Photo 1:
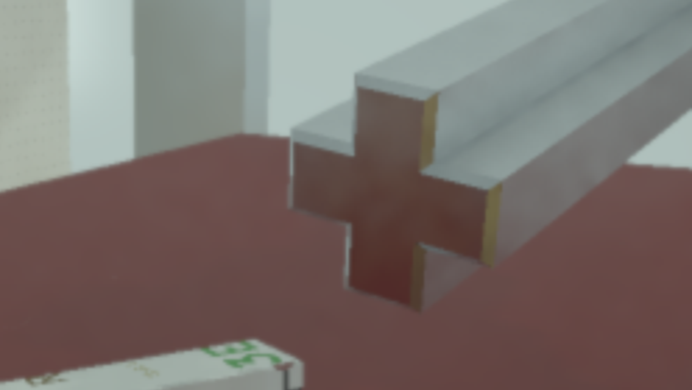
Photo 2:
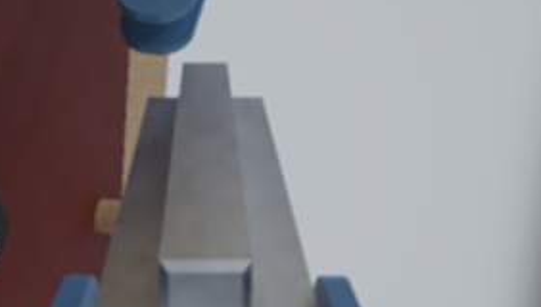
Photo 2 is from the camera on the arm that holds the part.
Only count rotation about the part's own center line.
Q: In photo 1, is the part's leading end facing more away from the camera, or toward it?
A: toward
